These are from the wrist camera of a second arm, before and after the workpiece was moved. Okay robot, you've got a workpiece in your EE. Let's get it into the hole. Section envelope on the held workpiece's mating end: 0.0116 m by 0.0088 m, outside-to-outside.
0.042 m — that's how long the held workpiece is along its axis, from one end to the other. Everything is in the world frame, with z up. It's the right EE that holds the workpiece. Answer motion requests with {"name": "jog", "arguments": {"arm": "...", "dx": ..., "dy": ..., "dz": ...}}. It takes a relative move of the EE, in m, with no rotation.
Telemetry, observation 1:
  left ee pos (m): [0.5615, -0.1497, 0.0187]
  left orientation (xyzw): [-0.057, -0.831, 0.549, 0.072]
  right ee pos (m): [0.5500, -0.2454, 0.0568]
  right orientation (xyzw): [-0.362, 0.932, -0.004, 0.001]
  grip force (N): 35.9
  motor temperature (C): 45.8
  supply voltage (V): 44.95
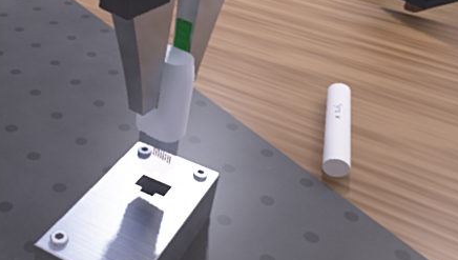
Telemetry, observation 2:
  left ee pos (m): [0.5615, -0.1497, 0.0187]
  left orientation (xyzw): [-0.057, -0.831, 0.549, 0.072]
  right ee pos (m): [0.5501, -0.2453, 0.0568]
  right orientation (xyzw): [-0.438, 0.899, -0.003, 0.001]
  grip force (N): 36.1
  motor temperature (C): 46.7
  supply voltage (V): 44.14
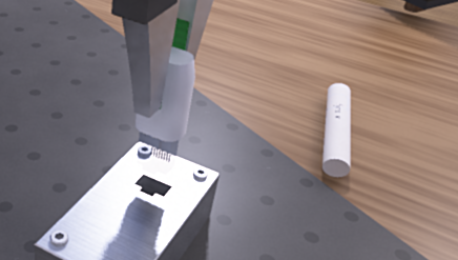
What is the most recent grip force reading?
36.1 N
